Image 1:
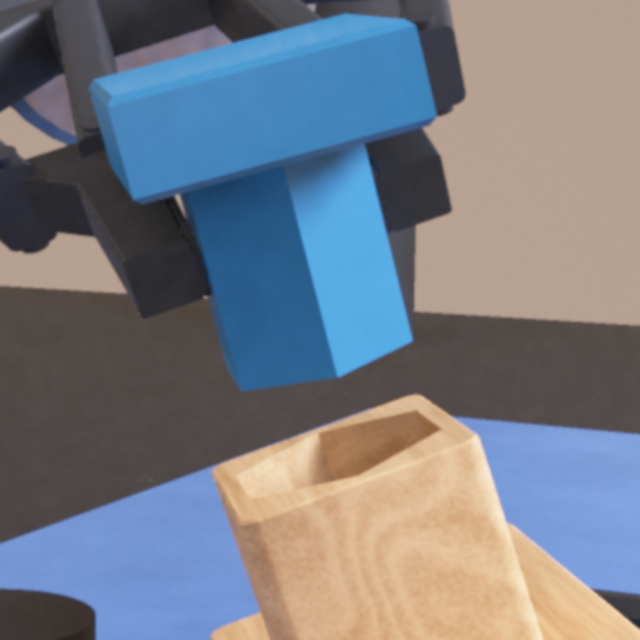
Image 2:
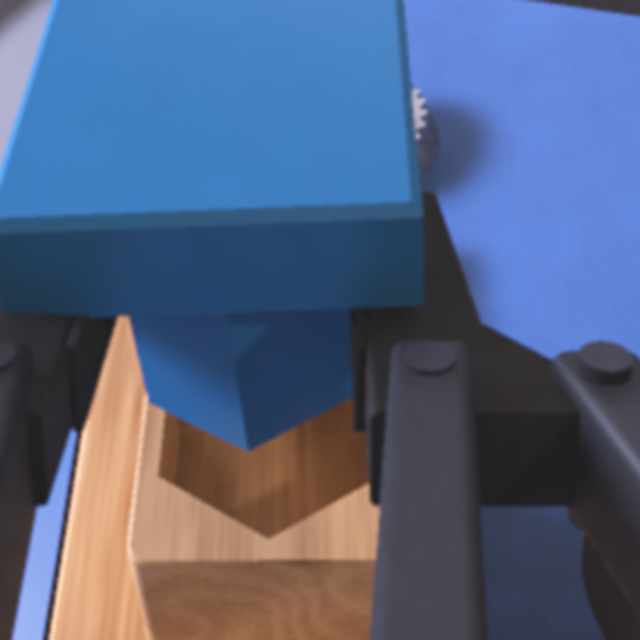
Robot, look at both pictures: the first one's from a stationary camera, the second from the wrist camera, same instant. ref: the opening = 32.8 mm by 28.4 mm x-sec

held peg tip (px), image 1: (318, 355)
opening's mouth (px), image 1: (336, 452)
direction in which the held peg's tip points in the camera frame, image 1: [0.23, 0.94, 0.25]
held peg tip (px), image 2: (254, 350)
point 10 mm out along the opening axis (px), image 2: (270, 374)
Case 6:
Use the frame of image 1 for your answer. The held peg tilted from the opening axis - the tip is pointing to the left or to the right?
left
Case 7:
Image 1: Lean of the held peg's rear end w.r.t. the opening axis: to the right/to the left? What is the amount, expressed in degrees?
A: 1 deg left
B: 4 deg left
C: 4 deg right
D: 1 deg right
C
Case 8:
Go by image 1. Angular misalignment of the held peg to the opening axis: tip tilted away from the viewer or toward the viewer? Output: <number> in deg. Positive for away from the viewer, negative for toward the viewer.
+4
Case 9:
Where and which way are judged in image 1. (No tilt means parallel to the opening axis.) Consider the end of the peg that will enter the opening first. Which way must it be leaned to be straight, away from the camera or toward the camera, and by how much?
Toward the camera, 4°
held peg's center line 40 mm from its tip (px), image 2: (219, 104)
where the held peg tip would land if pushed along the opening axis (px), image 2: (258, 413)
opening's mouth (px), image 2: (272, 417)
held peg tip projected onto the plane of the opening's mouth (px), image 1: (349, 449)
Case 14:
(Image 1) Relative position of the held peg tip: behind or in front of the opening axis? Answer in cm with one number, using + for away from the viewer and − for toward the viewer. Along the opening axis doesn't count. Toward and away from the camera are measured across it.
-0.03
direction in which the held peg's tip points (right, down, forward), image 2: [0.06, 0.80, 0.59]
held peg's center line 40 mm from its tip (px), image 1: (246, 78)
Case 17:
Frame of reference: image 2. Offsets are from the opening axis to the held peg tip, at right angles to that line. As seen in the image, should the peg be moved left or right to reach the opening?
Right
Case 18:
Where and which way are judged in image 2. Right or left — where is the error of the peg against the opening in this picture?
Left
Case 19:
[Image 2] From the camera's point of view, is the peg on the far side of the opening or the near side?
The far side
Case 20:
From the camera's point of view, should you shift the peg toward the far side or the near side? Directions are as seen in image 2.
The near side
